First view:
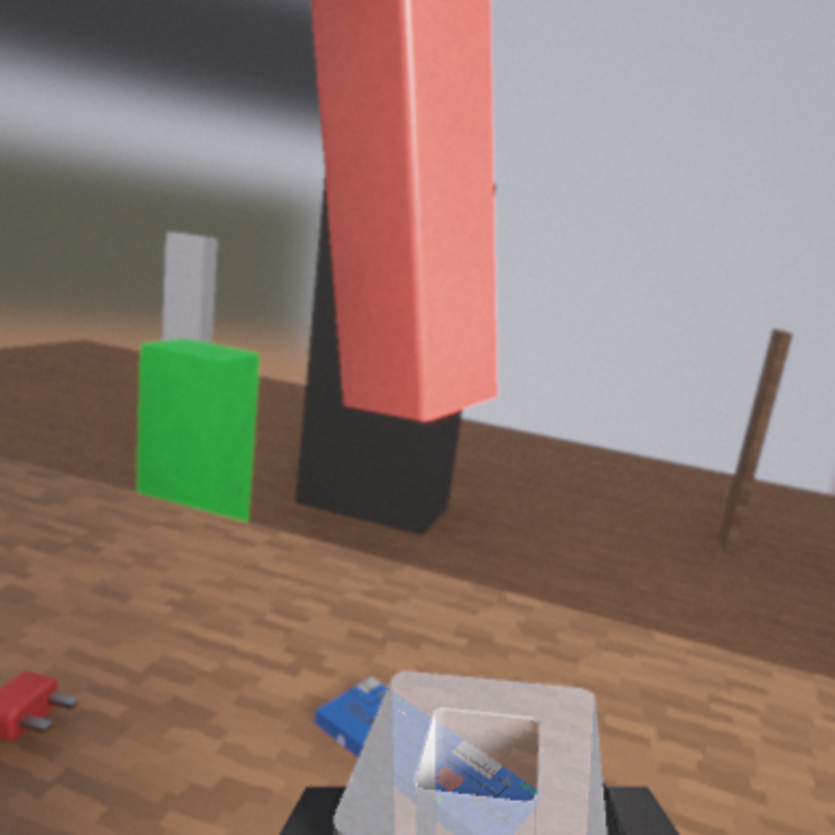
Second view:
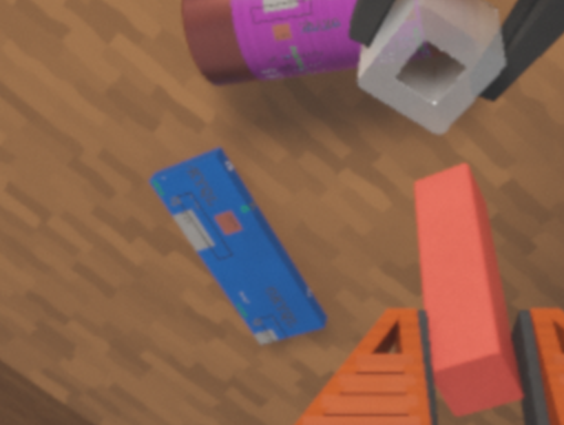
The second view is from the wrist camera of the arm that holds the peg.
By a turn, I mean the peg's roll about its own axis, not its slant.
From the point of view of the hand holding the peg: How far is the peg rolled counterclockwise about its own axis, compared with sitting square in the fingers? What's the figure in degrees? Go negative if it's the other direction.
27
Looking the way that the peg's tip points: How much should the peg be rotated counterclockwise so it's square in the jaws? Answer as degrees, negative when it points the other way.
-27
